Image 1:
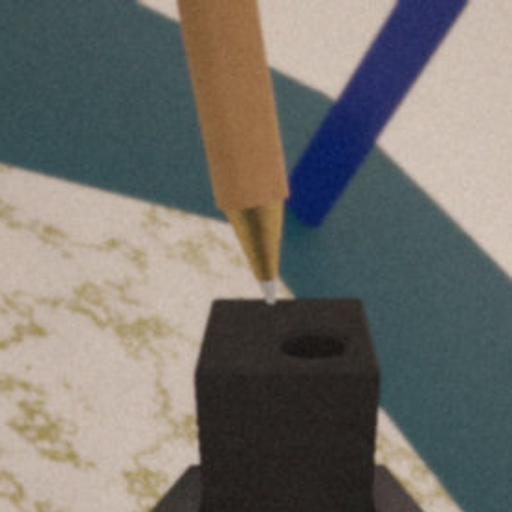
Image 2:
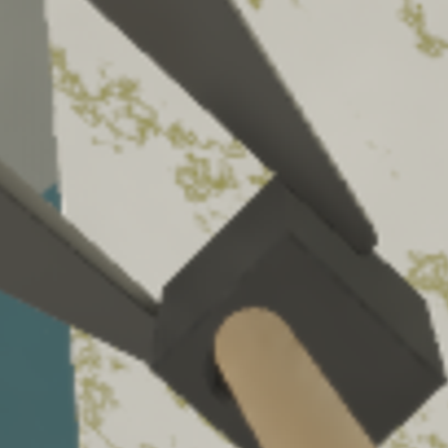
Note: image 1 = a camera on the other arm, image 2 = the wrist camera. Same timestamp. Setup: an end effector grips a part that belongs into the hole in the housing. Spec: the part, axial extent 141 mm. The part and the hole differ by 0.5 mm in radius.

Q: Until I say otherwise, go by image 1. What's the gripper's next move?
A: Swing the part's rear end 9.4 degrees right and 3.3 degrees toward the camera, pivoting on its leading end. Move the part 7.6 mm right and 9.7 mm away from the camera. Then slide it straight in.
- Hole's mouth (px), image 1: (313, 342)
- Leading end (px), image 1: (271, 303)
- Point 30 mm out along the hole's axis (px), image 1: (316, 180)
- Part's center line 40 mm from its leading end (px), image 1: (225, 45)
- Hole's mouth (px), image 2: (249, 370)
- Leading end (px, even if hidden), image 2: (237, 320)
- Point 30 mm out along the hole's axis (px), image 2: (247, 435)
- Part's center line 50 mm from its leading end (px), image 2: (290, 405)
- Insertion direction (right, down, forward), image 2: [-0.09, -0.42, 0.90]
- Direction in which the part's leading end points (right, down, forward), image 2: [-0.25, -0.34, 0.91]
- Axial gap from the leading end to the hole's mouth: 11.5 mm
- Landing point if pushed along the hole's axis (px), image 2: (238, 299)
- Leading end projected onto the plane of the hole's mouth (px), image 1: (272, 364)
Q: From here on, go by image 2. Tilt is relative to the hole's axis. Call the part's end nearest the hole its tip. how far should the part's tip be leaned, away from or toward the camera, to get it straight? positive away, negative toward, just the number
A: -4.9°
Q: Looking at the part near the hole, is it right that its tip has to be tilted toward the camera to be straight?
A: Yes
